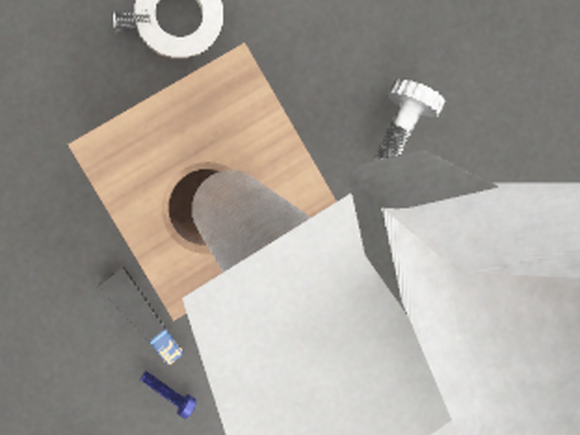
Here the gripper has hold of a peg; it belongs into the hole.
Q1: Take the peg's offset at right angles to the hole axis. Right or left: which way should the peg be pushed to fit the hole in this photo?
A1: It should be pushed to the left.
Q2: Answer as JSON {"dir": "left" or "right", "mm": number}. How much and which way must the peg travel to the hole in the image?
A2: {"dir": "left", "mm": 4.9}
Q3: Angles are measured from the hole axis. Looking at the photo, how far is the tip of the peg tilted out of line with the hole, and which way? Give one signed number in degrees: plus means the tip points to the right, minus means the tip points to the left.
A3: -3°
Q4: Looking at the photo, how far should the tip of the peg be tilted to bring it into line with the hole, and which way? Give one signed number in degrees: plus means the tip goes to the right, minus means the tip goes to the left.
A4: 3°
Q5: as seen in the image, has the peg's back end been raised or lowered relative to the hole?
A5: it's been lowered.
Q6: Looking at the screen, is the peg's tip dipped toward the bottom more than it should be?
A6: No
